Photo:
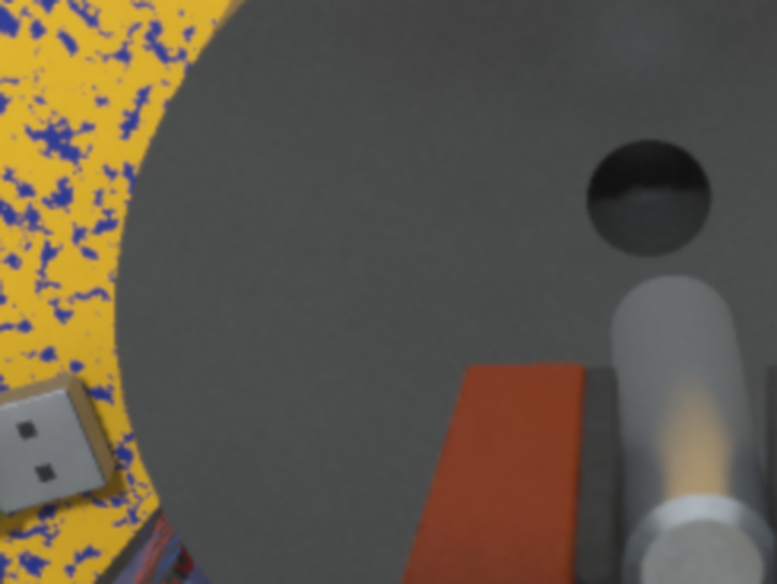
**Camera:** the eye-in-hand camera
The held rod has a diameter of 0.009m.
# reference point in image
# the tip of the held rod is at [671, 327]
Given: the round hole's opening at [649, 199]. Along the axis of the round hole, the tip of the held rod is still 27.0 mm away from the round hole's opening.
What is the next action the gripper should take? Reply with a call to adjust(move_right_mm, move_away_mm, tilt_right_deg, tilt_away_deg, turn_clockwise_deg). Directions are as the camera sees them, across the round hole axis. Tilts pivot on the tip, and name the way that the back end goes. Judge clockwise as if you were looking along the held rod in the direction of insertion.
adjust(-0.6, -0.2, 0, 0, 0)
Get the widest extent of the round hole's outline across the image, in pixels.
125 px
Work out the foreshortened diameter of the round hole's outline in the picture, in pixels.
117 px
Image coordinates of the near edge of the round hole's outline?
[641, 140]
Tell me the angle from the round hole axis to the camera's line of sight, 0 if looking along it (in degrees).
20°
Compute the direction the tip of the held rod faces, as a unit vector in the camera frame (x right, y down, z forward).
[-0.03, -0.33, 0.94]
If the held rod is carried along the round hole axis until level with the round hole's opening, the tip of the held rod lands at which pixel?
[656, 199]
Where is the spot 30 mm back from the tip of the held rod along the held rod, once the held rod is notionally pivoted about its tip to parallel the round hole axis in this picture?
[697, 532]
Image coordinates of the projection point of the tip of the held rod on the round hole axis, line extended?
[663, 326]
